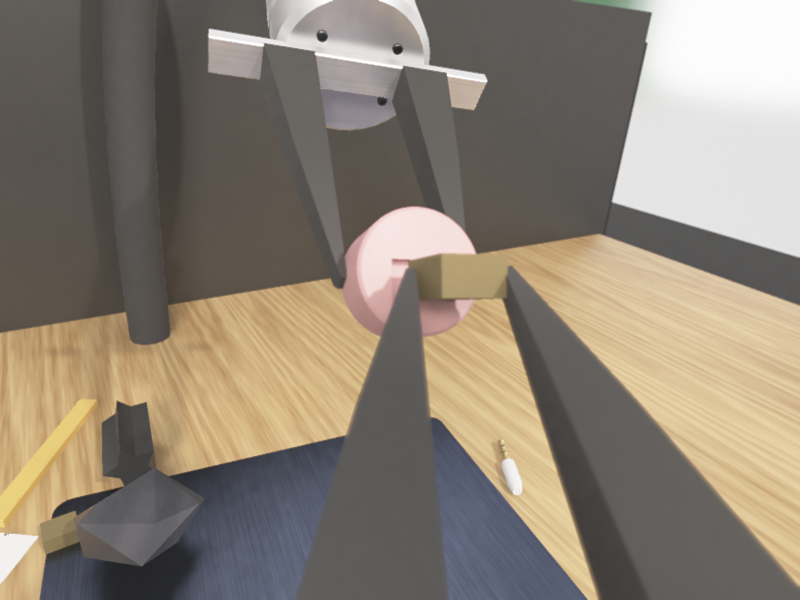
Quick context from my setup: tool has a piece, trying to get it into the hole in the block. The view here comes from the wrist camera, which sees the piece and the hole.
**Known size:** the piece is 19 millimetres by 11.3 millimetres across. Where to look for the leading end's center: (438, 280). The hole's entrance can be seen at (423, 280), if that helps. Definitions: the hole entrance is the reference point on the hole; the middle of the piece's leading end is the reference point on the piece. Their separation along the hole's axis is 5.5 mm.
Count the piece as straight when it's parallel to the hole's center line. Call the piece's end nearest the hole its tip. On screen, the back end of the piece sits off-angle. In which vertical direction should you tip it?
Up
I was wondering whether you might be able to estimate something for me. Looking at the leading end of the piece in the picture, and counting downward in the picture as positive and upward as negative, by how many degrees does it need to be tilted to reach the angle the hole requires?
+6°
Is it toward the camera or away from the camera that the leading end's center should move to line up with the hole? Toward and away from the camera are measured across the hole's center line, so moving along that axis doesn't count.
Toward
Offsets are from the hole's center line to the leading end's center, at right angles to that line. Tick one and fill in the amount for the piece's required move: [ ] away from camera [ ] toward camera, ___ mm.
Toward camera, 1.8 mm
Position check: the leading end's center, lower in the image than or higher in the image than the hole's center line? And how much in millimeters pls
Lower, 1.5 mm
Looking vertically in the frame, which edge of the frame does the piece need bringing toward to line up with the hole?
The top edge
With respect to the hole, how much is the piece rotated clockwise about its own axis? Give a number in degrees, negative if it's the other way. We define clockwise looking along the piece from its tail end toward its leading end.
-1
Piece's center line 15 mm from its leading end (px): (462, 277)
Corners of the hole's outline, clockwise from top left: (391, 258), (453, 261), (455, 301), (392, 300)
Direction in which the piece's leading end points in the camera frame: [-0.35, 0.03, 0.94]
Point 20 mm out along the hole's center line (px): (452, 269)
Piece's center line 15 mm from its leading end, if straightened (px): (460, 271)
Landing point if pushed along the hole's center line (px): (430, 283)
